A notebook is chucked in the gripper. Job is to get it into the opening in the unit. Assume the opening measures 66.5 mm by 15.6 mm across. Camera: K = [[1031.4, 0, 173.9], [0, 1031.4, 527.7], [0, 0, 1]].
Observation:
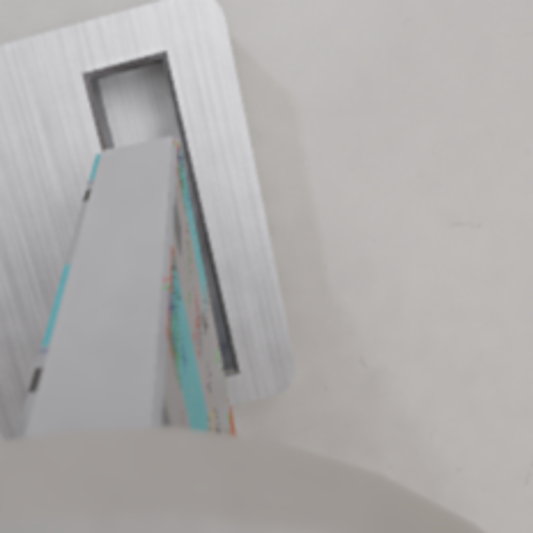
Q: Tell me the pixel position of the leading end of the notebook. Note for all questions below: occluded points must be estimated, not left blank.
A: (174, 314)

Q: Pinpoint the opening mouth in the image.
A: (165, 231)

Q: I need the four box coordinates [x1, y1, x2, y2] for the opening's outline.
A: [88, 57, 234, 386]

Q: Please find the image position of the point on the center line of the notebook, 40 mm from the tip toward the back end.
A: (169, 413)

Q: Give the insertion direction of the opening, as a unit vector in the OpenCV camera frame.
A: [0.00, -0.39, 0.92]

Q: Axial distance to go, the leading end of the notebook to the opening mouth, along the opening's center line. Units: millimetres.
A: Can't tell exactly from nearly end-on: probably 18 to 42 mm. A side view would help.

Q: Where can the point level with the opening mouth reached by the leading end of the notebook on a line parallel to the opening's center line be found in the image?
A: (174, 288)

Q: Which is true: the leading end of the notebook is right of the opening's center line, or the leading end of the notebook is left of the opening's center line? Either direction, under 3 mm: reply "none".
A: none

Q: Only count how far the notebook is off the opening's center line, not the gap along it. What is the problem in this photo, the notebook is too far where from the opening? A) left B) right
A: B

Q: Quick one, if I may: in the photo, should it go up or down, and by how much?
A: Up, 12.0 mm

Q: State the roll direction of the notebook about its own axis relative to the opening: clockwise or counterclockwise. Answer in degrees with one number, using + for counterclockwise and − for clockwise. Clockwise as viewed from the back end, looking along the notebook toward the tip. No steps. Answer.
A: -2

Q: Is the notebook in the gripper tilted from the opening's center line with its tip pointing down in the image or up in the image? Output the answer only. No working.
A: Up

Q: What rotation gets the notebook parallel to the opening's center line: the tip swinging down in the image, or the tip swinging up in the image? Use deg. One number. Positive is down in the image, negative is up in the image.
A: 12

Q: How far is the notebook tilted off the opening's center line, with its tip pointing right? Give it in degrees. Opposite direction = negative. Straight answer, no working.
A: 1
